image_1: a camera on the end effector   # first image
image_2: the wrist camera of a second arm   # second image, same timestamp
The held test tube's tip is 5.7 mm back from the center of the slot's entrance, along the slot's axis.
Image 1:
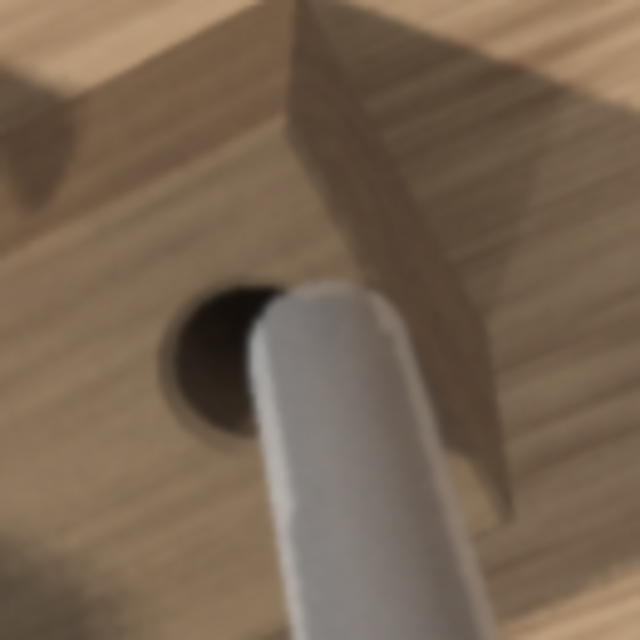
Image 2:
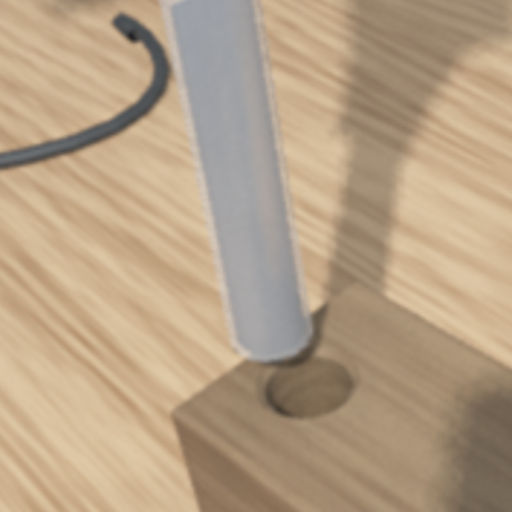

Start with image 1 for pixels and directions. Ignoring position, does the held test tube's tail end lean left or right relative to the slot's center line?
right
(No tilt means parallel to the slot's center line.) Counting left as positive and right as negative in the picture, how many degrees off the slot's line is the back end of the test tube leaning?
-5.5°
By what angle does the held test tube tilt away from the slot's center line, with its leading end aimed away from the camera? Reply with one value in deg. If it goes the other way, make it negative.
-1.1
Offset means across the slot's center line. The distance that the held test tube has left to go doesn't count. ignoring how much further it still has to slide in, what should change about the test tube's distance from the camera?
make it farther
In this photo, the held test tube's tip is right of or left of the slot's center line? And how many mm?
right, 7 mm
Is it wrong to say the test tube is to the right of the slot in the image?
No
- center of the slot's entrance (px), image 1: [255, 367]
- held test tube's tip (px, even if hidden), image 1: [328, 350]
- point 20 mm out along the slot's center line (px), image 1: [248, 452]
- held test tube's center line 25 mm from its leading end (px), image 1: [355, 465]
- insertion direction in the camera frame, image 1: [0.00, -0.34, 0.94]
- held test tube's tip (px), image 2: [272, 339]
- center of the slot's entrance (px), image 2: [307, 381]
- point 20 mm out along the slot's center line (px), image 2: [292, 296]
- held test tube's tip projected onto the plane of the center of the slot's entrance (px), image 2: [277, 362]
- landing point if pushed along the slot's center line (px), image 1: [328, 328]
